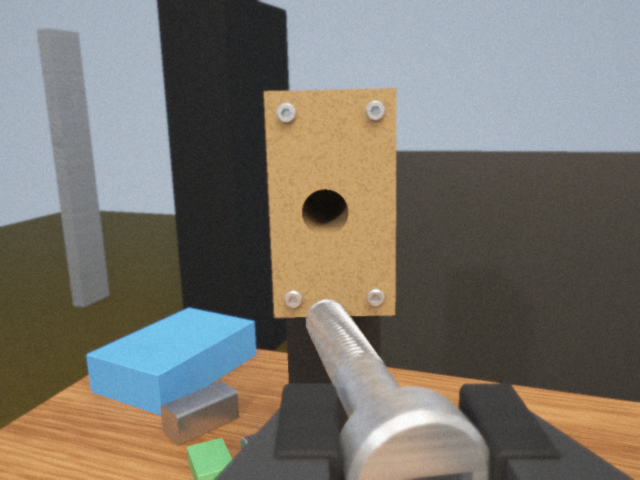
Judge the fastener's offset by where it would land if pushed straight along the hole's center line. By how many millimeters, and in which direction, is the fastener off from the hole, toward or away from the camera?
29.9 mm away from the camera
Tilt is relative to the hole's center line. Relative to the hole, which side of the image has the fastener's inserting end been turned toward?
Left
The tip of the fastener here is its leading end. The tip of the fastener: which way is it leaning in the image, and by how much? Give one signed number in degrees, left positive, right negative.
11°
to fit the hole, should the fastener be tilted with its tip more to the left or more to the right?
right
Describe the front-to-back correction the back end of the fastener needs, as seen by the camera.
Leaning away from the camera
